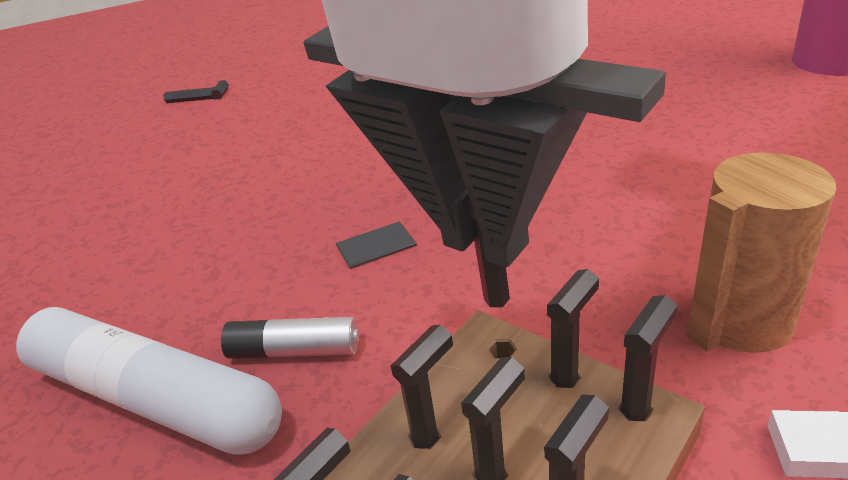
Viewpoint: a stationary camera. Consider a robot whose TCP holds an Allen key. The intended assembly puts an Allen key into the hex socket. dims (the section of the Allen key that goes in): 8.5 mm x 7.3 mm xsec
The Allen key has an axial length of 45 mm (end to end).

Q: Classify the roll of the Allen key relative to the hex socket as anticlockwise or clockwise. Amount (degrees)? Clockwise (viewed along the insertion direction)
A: 1° anticlockwise
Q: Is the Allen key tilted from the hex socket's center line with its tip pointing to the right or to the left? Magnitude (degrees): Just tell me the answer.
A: 3° right
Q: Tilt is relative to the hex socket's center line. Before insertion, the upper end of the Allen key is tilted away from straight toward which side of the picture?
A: Left
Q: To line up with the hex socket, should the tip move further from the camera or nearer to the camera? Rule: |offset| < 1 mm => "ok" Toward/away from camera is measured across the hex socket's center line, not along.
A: ok
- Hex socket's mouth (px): (501, 348)
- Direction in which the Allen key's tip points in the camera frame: [0.17, 0.75, 0.63]
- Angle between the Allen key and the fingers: 0°
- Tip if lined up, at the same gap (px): (498, 301)
